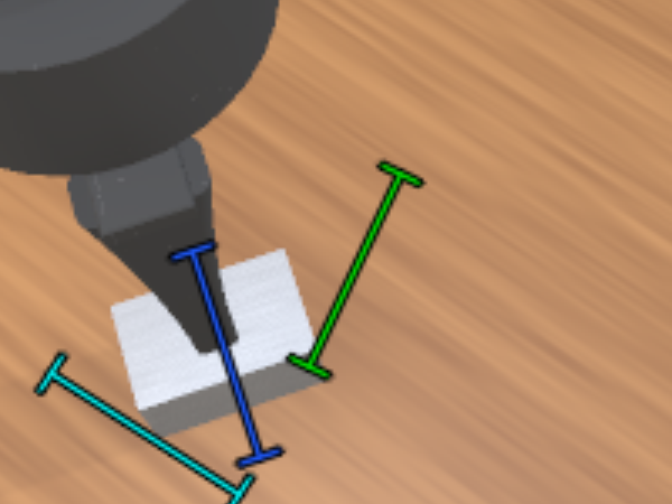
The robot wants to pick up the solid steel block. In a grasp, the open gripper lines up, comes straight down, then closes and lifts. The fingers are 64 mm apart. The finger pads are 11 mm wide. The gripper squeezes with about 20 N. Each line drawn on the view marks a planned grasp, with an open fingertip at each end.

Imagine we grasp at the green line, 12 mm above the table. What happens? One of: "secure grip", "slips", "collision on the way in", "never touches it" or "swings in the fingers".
collision on the way in
